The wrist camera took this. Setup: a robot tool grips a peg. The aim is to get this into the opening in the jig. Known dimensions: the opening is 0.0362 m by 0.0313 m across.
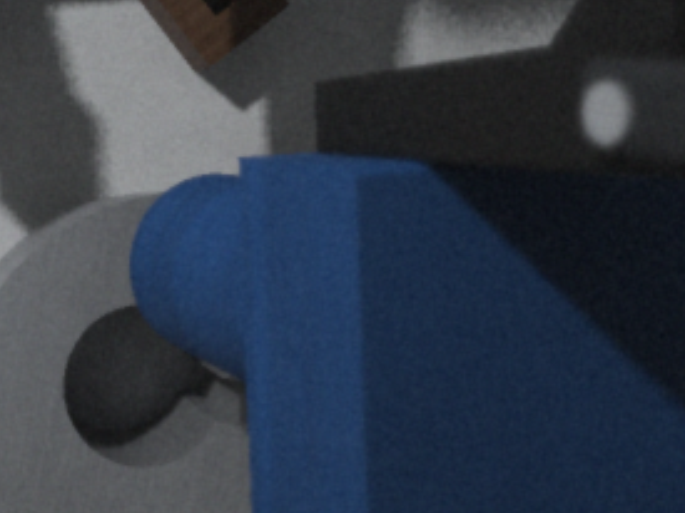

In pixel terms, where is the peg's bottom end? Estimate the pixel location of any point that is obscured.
(215, 263)

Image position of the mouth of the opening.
(143, 385)

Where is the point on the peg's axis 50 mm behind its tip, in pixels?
(365, 311)

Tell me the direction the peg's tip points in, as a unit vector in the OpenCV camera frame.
[-0.27, -0.02, 0.96]

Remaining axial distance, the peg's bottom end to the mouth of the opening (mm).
Can't tell exactly when looking along the axis: probably 17 to 42 mm. A look from the side would settle it.

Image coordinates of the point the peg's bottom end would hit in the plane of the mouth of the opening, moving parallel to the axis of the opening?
(180, 255)

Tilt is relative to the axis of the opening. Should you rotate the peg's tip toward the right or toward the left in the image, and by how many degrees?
Toward the right, 10°

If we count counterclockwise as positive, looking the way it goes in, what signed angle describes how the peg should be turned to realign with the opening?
-15°

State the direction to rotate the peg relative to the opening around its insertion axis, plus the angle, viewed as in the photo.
clockwise, 15°

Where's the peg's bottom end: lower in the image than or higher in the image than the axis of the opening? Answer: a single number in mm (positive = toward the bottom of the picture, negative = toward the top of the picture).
-25

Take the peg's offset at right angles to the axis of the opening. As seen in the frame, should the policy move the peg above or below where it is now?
Below

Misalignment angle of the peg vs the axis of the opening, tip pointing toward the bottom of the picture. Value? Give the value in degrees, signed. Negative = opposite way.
-4

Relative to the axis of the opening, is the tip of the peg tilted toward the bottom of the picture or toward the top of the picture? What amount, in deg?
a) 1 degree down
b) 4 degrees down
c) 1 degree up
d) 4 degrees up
d

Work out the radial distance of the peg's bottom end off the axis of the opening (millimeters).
26 mm
